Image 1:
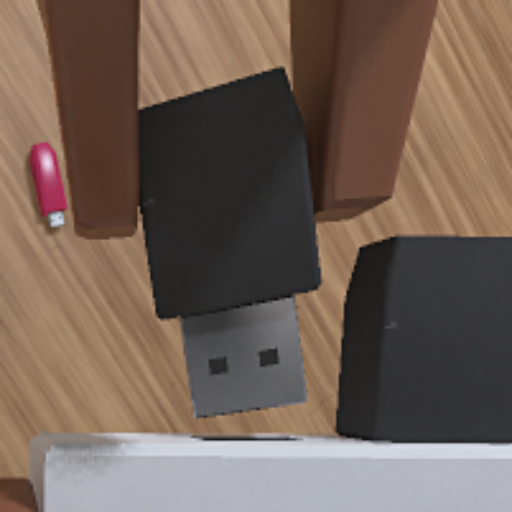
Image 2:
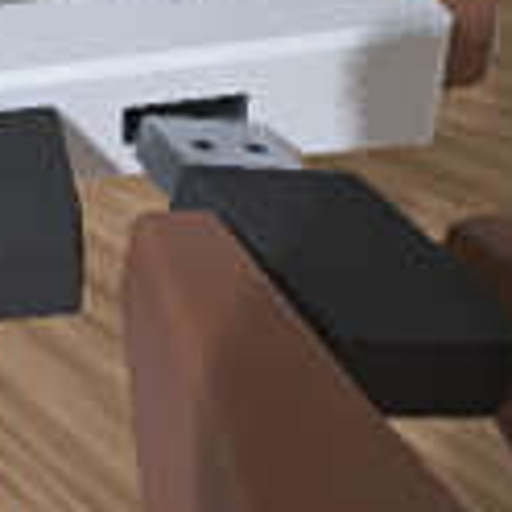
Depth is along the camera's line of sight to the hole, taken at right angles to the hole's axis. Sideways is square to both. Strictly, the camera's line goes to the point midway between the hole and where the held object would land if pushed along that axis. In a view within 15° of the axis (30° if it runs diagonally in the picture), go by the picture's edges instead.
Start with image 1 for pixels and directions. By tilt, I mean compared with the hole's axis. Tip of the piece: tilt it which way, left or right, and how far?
10° to the left

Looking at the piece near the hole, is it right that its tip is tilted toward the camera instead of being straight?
No
